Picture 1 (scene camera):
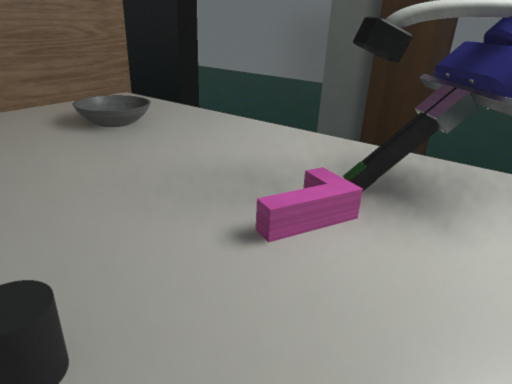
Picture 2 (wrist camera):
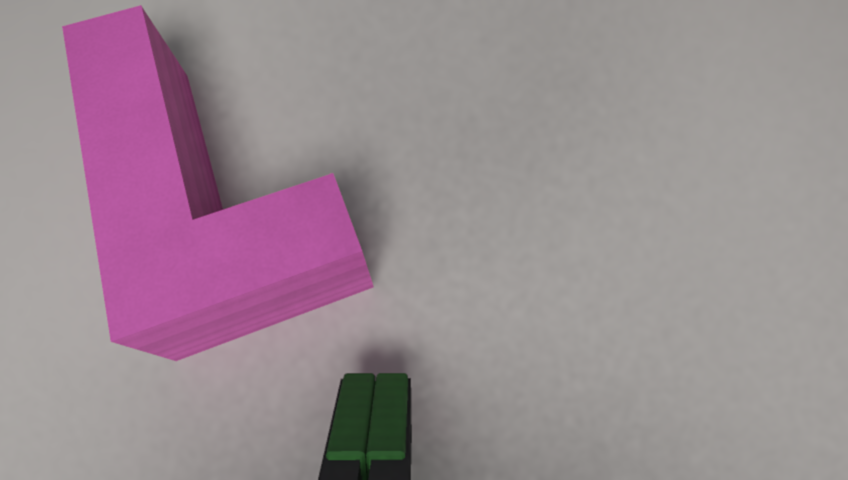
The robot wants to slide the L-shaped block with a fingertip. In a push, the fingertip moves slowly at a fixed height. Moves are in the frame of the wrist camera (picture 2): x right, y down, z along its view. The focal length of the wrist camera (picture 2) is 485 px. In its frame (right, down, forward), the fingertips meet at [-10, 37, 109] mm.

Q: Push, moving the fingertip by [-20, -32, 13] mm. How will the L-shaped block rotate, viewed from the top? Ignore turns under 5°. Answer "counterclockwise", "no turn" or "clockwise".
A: counterclockwise

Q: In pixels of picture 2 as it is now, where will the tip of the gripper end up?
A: [302, 260]

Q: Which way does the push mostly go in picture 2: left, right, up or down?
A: up

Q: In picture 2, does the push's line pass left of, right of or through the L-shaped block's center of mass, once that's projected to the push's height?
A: Right of it
